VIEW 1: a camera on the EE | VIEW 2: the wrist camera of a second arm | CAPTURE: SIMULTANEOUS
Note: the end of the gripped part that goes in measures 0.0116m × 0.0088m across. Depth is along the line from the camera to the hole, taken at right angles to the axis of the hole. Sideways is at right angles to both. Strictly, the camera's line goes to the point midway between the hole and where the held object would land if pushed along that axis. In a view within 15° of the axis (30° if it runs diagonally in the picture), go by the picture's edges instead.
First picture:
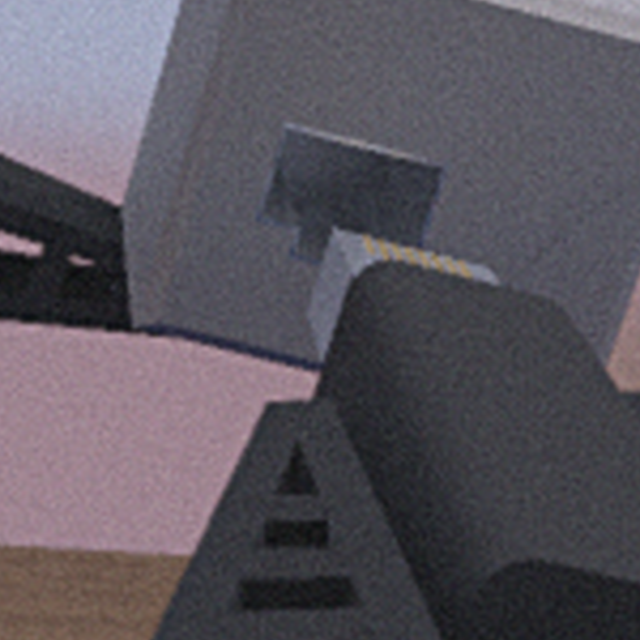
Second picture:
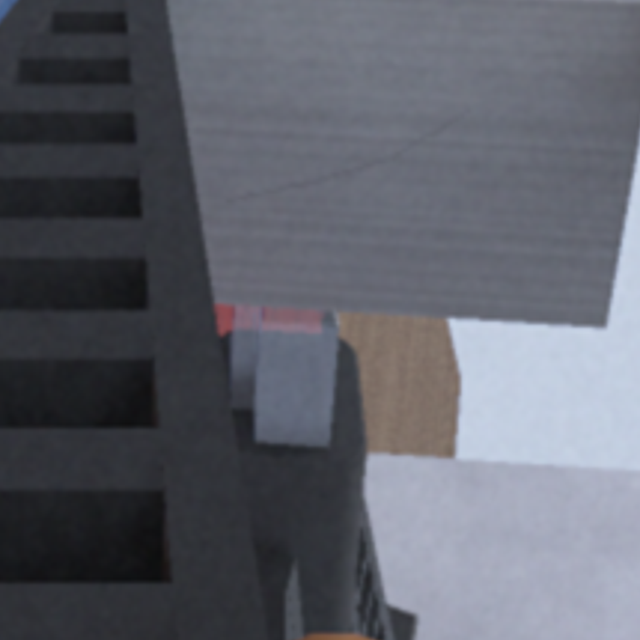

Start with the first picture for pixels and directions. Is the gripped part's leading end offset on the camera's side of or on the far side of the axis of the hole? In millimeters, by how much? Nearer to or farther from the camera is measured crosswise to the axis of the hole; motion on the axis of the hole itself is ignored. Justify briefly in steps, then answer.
The first picture: tip at [397, 289], hole at [351, 192]
The second picture: tip at [296, 270], hole at [342, 204]
Let g be the gap along the axis, d the offset away from the first picture's camera, and s the offset to the right in the first picture
s ≈ 0.0 mm
In the first picture it looks 7.6 mm out along the axis: 0.34 g + 0.94 d = 7.6
In the second picture it looks 6.1 mm out along the axis: 0.74 g - 0.37 d - 0.57 s = 6.1
Solving: g = 10.4 mm, d = 4.3 mm
So: 4.3 mm to the far side
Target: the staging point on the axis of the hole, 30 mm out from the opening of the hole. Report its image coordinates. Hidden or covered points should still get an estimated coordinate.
[423, 344]
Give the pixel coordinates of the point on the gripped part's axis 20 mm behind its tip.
[452, 406]
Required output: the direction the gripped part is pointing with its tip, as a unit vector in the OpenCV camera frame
[-0.02, -0.24, 0.97]
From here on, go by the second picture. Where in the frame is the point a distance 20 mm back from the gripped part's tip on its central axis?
[286, 429]
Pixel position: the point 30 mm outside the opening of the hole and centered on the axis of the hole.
[323, 455]
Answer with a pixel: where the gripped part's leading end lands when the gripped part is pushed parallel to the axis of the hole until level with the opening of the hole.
[302, 178]
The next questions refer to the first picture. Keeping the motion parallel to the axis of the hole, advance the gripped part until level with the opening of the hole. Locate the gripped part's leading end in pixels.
[374, 240]
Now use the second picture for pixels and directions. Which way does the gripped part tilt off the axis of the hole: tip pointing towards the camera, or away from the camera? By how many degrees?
0°
